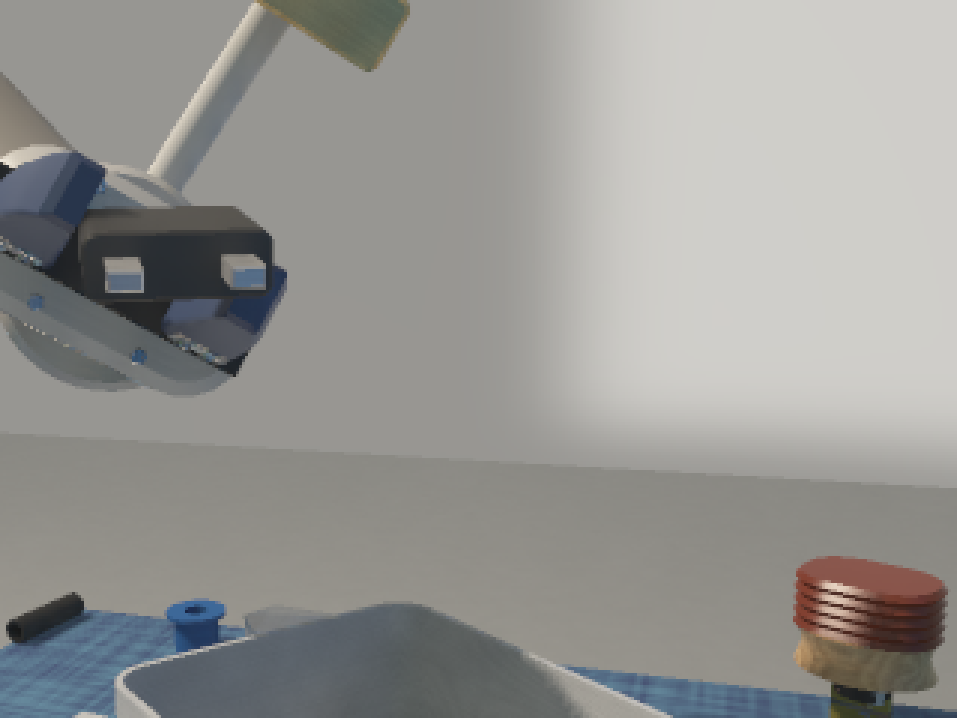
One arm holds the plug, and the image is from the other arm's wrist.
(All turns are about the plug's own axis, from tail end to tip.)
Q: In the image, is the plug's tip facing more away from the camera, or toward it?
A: toward
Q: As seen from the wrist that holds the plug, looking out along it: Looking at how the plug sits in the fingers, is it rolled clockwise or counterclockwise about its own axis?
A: clockwise
